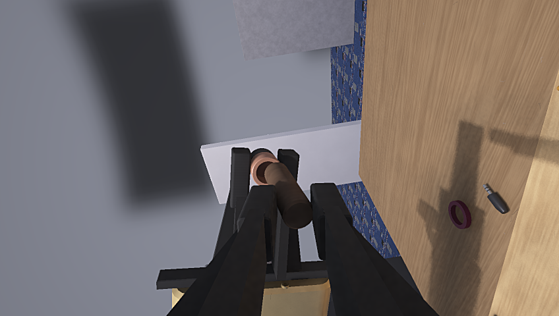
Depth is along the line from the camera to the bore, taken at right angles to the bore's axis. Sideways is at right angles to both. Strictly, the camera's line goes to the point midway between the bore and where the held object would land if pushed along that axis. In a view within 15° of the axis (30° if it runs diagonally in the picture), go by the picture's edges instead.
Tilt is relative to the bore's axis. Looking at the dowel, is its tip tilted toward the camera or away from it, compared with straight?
toward
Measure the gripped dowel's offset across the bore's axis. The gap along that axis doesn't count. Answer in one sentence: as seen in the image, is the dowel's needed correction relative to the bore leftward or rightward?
Its needed correction is leftward.
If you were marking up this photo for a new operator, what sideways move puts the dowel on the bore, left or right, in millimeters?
Left, 3.7 mm
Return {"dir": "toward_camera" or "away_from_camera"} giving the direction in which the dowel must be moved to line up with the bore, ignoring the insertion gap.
{"dir": "away_from_camera"}
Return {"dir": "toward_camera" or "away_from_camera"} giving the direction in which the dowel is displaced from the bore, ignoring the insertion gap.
{"dir": "toward_camera"}
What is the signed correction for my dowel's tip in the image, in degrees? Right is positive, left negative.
-2°
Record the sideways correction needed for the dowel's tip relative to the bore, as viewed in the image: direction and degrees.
Left, 2°
